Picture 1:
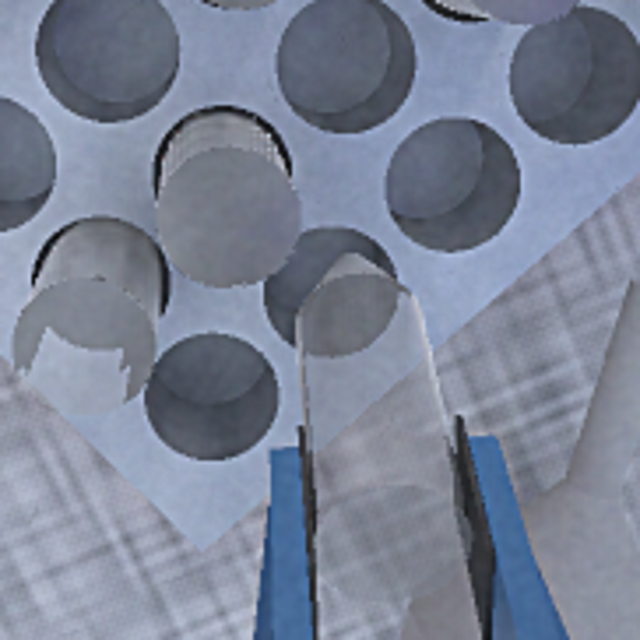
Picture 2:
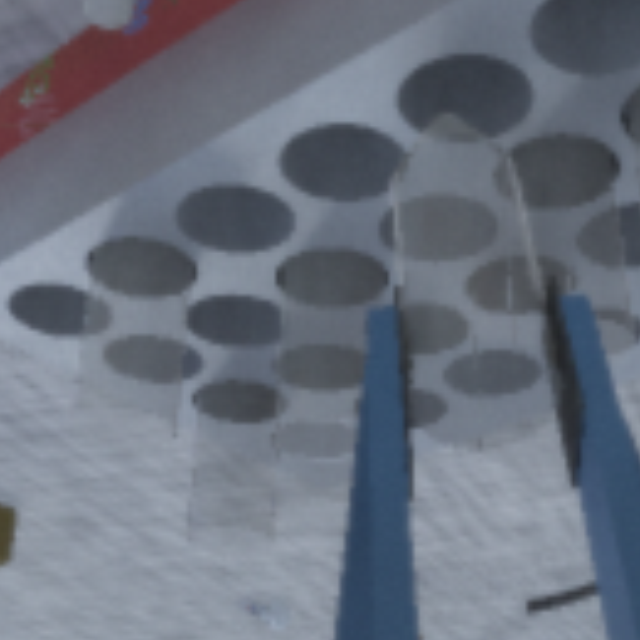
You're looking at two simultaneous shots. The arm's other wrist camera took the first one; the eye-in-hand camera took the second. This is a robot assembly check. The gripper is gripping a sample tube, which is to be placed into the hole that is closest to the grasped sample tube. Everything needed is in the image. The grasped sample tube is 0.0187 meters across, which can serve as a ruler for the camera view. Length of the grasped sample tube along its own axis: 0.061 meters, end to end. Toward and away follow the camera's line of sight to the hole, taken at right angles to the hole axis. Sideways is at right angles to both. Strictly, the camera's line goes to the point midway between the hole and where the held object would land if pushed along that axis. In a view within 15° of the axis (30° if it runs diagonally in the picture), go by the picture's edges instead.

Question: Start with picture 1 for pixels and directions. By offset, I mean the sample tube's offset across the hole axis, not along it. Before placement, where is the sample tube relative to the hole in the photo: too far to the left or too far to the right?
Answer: It's too far to the right.
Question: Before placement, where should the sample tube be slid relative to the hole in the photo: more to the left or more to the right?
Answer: It should be slid more to the left.
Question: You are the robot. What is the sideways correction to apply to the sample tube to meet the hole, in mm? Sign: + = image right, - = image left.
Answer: -4.5 mm
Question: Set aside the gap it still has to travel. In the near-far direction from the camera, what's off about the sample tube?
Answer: It's too near the camera.
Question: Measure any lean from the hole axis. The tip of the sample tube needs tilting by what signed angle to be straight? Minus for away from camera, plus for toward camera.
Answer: -17°
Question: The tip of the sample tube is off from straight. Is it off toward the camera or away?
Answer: toward
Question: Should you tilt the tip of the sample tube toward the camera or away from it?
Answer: away
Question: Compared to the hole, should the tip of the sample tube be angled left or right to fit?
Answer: Left.
